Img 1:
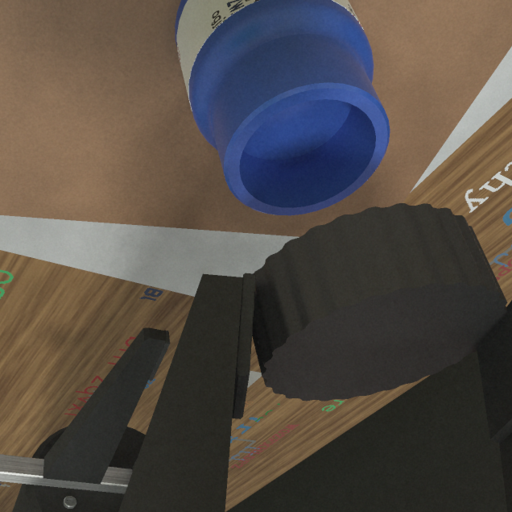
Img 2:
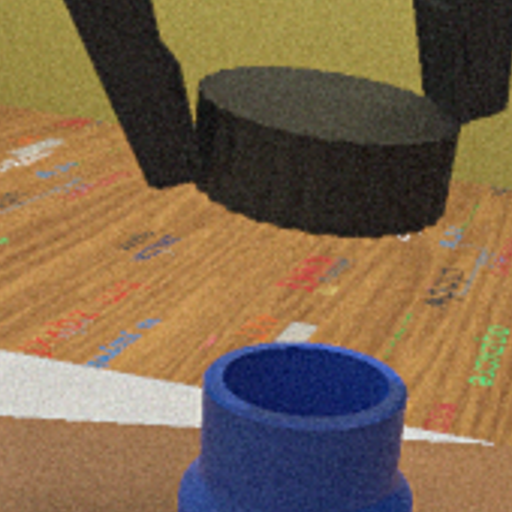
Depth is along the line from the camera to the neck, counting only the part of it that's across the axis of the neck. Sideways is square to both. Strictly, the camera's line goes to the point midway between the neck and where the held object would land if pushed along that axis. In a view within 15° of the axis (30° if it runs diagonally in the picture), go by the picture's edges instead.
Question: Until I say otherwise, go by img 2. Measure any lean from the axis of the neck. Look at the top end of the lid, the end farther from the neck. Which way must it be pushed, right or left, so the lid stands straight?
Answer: Left
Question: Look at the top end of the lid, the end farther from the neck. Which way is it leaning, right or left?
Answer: Right
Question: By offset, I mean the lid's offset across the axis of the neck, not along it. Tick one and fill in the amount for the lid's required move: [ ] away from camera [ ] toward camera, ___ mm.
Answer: Toward camera, 2 mm
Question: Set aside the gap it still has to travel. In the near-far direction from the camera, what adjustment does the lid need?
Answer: Move it nearer the camera.
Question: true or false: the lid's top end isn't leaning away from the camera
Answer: true
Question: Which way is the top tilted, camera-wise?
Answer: Toward the camera.
